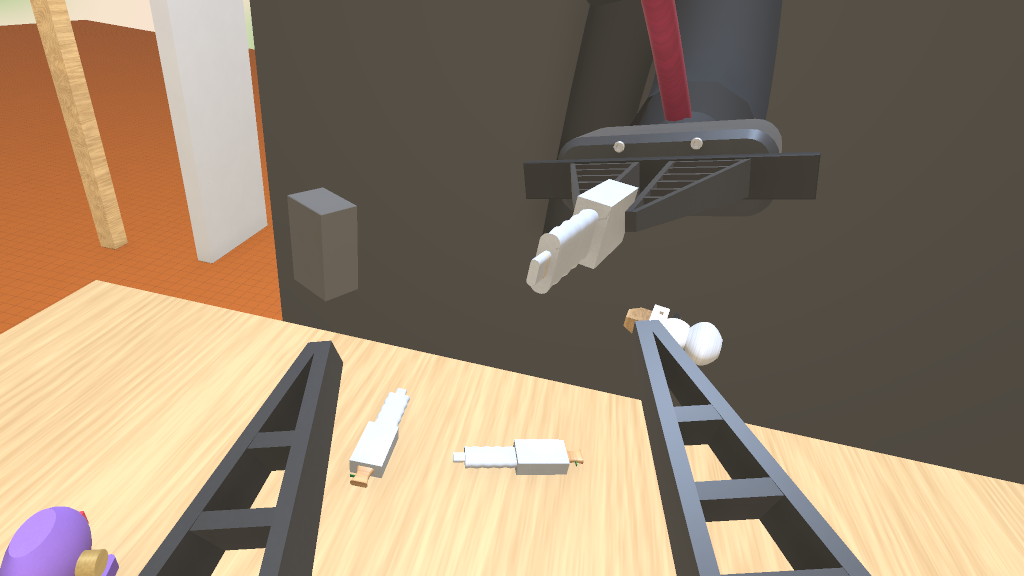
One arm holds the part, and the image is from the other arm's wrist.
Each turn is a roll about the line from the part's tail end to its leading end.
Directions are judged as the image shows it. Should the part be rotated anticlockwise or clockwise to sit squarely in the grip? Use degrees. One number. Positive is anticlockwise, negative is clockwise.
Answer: +17

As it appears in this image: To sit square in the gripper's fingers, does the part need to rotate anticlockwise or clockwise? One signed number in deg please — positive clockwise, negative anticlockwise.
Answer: -17

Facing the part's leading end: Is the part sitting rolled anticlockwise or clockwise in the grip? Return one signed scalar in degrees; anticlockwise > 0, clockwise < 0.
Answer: -17

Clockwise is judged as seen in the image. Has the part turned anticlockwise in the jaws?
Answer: no
